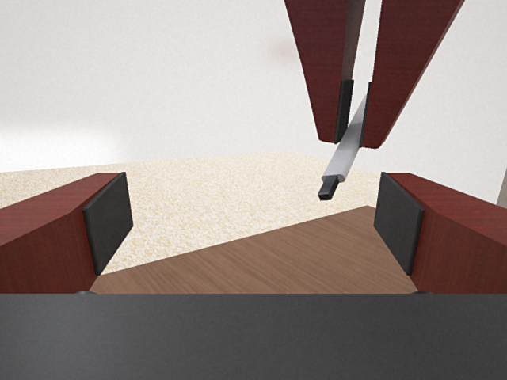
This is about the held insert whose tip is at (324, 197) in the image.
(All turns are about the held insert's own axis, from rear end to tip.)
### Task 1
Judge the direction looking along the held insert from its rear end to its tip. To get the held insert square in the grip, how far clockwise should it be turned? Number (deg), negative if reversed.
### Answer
-18.9

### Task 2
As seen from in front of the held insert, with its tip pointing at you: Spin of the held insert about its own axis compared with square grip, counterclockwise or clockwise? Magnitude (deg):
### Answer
18.9° counterclockwise
